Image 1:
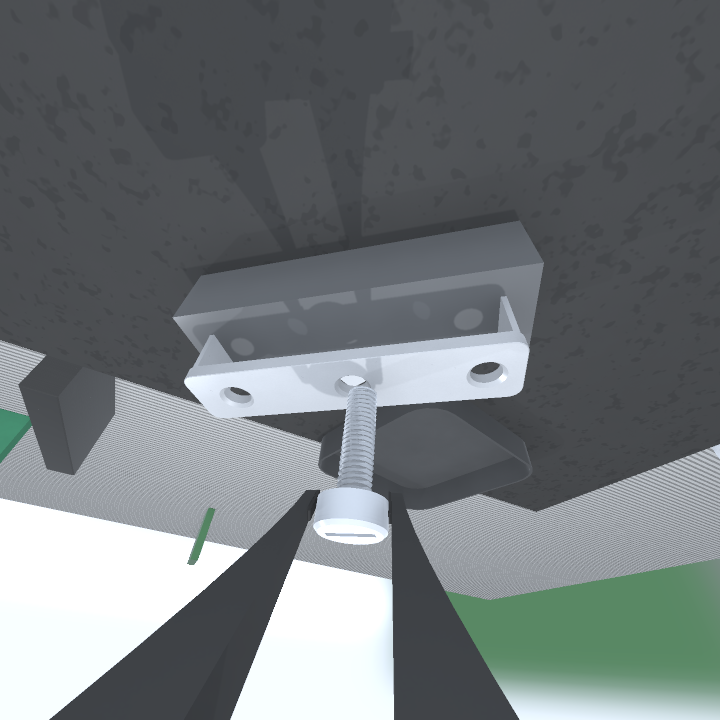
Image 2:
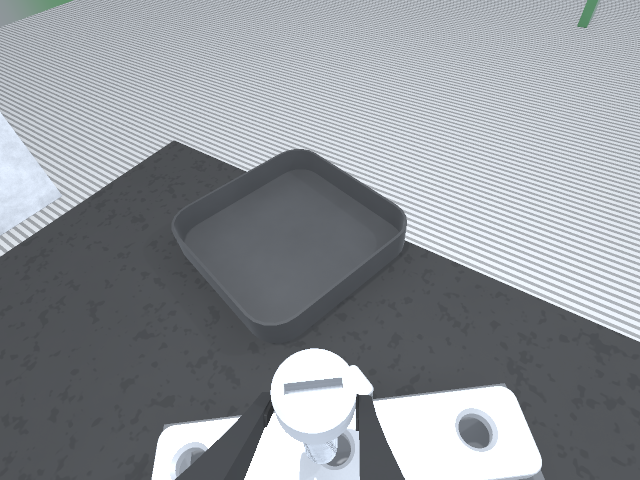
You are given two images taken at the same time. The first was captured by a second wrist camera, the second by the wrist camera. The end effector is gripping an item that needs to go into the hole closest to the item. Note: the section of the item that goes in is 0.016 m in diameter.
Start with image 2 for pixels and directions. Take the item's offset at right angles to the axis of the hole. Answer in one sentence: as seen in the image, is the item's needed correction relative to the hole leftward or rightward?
Its needed correction is rightward.

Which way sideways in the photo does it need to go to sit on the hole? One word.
right

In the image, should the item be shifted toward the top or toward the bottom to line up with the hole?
Toward the top

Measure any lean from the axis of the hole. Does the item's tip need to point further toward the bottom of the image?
No
